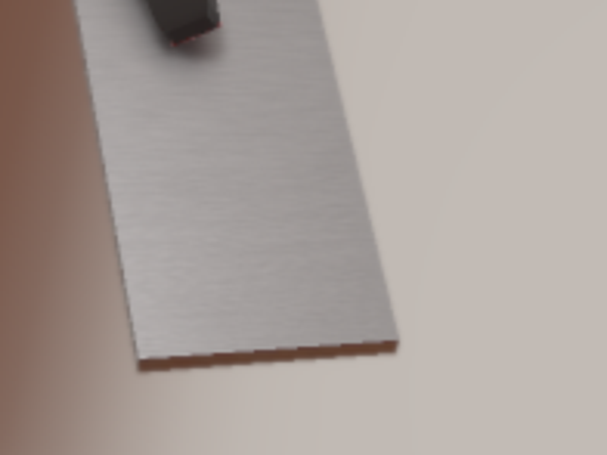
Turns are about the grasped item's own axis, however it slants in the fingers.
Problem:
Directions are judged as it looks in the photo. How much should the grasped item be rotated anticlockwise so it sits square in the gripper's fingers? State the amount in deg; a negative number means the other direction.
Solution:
30
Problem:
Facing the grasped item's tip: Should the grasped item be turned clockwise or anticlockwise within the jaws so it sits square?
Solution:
anticlockwise
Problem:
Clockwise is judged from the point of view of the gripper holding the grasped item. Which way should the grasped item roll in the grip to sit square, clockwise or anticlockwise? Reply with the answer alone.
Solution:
clockwise
